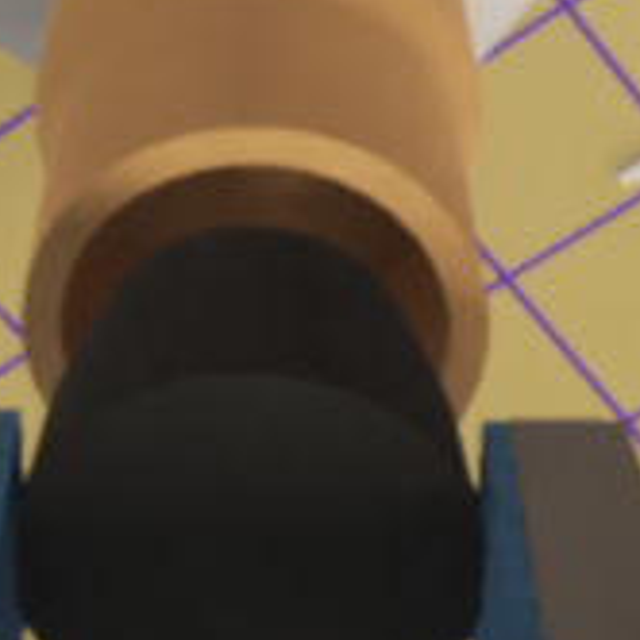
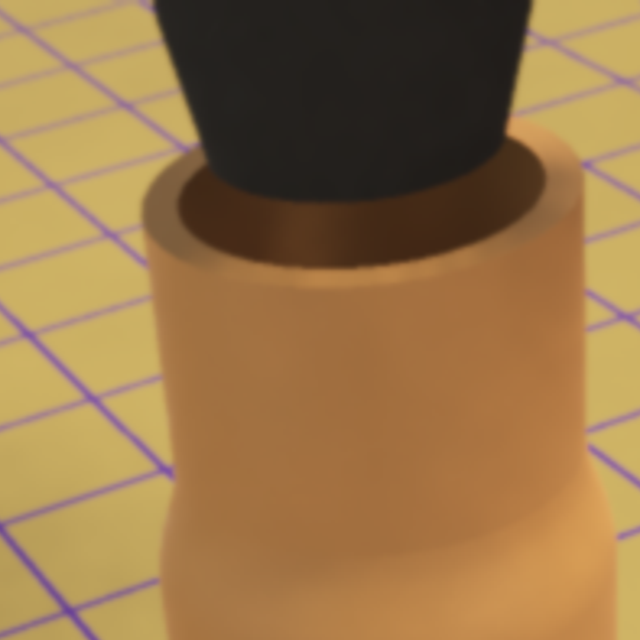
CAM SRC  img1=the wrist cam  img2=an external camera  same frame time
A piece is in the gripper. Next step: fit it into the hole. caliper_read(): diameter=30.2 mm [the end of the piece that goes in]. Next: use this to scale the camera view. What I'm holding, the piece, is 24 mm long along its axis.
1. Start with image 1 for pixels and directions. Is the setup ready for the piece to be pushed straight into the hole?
Yes. It's lined up and straight, so guide it straight in.
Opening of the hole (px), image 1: (254, 332)
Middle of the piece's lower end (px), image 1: (251, 362)
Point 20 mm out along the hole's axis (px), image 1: (252, 497)
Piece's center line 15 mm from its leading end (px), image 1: (249, 488)
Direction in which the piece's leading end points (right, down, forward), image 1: [0.05, -0.42, 0.91]
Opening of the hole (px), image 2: (360, 187)
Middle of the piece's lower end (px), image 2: (355, 140)
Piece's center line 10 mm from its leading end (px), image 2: (346, 20)
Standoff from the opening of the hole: 0.41 cm
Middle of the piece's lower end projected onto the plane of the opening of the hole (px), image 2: (358, 187)
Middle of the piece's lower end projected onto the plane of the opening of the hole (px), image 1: (252, 332)

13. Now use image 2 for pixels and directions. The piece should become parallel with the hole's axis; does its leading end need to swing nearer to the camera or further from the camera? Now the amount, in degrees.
0 degrees
